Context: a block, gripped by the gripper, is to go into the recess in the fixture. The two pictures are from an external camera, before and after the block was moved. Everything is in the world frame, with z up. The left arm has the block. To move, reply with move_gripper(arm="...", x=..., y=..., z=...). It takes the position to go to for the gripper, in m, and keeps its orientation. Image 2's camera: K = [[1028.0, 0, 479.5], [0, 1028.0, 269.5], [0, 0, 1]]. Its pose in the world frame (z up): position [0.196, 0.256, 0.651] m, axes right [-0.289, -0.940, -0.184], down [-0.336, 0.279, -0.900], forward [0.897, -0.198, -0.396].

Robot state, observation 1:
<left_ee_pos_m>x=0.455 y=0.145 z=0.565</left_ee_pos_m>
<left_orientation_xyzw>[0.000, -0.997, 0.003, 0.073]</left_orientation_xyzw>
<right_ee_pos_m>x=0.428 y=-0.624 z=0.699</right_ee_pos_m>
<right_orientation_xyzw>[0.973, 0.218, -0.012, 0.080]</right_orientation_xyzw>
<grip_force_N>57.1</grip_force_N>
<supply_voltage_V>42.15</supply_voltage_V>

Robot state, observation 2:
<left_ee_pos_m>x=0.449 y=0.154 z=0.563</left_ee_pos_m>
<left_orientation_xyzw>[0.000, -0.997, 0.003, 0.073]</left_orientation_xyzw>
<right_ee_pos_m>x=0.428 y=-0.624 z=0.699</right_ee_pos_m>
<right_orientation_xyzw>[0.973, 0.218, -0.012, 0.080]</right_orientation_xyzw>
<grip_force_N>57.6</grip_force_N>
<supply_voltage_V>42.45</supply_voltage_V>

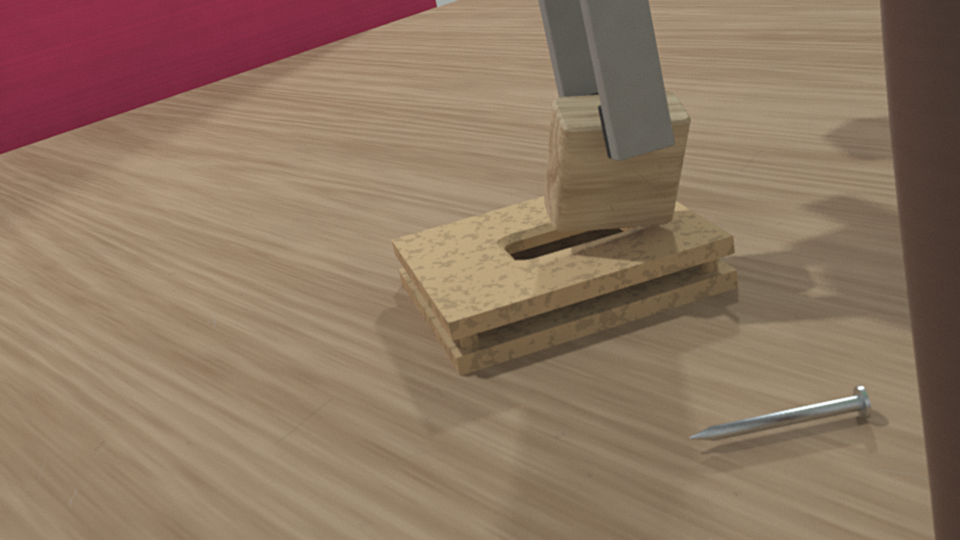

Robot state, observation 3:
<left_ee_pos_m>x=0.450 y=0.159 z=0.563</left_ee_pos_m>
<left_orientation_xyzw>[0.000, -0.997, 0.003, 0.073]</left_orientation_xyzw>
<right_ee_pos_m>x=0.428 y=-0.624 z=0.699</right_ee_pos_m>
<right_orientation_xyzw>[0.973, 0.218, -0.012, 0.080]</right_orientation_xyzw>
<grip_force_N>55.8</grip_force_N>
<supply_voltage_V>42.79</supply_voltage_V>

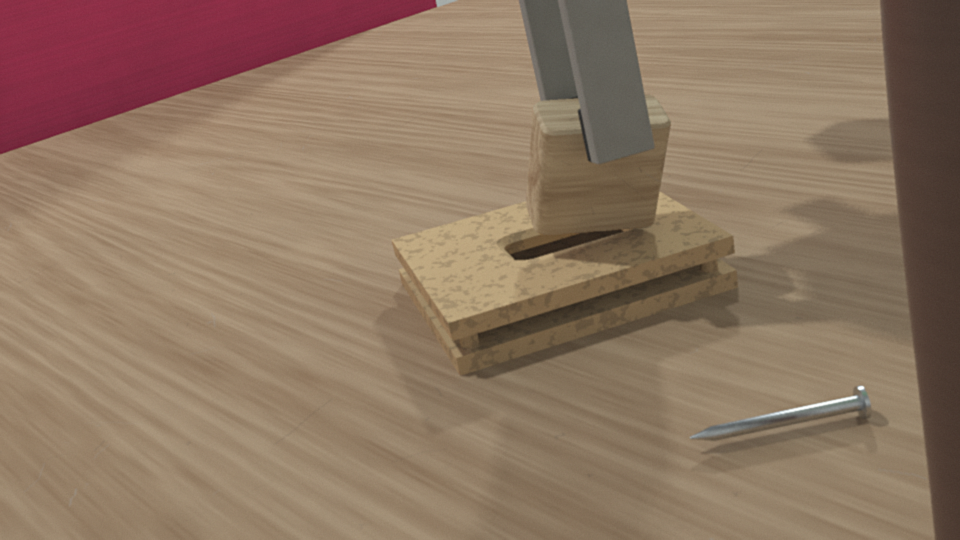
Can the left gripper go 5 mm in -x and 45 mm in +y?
move_gripper(arm="left", x=0.445, y=0.204, z=0.563)
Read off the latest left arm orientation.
[0.000, -0.997, 0.003, 0.073]
